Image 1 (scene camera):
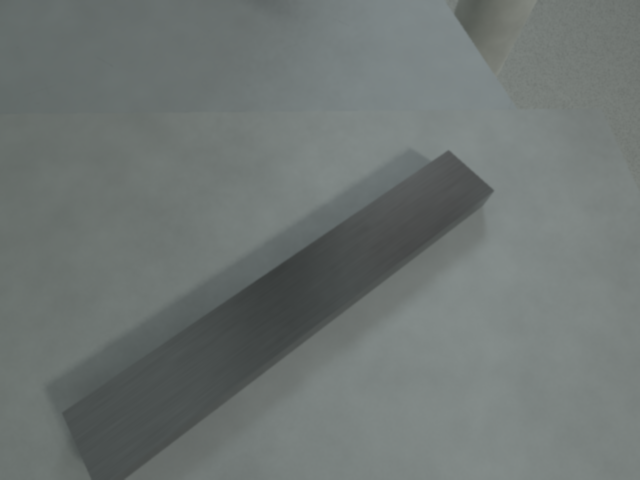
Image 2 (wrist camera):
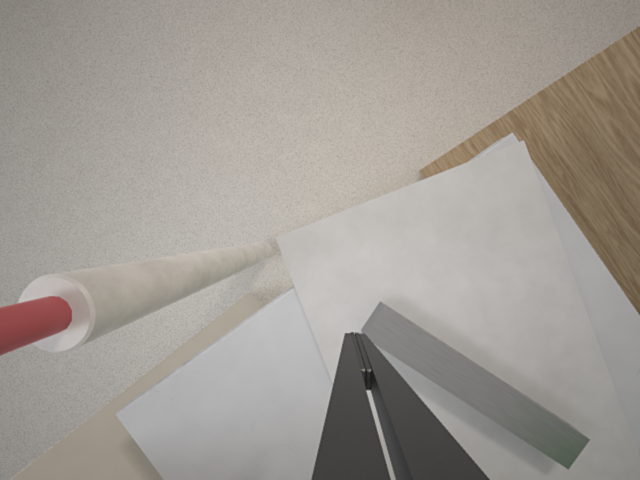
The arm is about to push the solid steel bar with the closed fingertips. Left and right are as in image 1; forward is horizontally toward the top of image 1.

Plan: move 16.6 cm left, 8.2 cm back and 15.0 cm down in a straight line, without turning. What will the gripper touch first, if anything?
The solid steel bar
